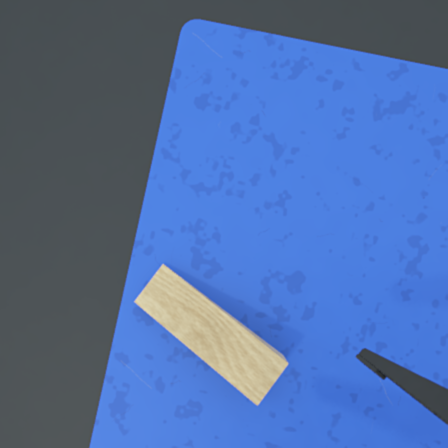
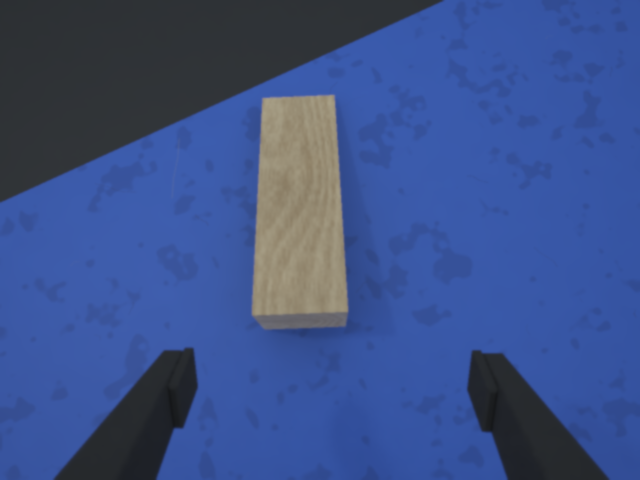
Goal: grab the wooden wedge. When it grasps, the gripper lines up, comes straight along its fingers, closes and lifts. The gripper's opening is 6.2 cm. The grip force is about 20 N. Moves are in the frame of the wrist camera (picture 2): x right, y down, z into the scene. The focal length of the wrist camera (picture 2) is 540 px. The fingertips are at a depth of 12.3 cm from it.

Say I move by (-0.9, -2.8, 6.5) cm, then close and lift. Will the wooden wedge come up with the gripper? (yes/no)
yes

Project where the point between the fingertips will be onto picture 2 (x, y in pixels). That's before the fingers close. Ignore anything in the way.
(300, 244)

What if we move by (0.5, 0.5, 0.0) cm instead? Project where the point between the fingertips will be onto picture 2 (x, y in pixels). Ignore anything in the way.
(355, 388)

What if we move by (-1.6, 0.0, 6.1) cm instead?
(280, 325)

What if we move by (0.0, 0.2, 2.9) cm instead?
(329, 351)

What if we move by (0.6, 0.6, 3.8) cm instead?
(350, 358)

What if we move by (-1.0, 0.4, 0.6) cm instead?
(291, 377)

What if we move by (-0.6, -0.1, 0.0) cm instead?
(307, 361)

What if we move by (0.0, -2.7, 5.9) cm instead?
(328, 245)

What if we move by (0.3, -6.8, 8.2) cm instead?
(334, 138)
